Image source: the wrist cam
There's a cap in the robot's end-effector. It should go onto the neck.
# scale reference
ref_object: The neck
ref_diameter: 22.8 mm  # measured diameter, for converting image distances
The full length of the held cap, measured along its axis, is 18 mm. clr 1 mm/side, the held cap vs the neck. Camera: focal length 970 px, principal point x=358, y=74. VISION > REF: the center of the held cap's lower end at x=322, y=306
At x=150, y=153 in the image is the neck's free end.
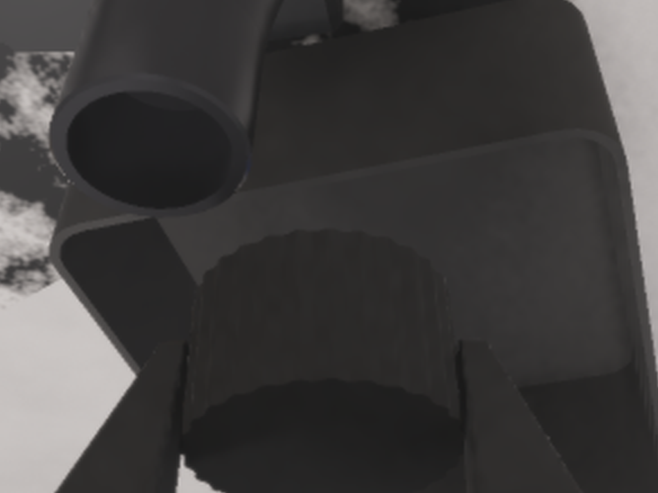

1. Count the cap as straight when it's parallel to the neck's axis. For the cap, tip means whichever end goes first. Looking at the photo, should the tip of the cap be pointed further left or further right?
It should be pointed further right.
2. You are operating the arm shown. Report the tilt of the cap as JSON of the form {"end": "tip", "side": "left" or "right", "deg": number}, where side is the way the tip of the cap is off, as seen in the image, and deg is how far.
{"end": "tip", "side": "left", "deg": 3}
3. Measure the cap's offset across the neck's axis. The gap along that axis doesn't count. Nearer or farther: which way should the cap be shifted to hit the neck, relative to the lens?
Nearer
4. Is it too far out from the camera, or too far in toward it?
Too far out from the camera, 14 mm.
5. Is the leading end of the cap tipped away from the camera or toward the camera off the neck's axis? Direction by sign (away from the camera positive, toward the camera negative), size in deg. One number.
-3
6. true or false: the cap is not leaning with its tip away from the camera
true
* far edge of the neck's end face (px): x=148, y=217
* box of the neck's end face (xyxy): [51, 79, 247, 217]
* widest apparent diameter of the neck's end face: 197 px
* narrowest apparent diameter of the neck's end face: 135 px
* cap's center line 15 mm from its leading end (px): x=323, y=427
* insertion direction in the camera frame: [0.00, -0.64, 0.77]
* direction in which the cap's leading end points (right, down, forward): [-0.04, -0.69, 0.72]
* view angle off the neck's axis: 46 degrees
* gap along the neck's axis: 8 mm
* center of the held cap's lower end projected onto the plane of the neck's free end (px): x=324, y=252
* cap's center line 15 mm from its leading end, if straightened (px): x=317, y=423
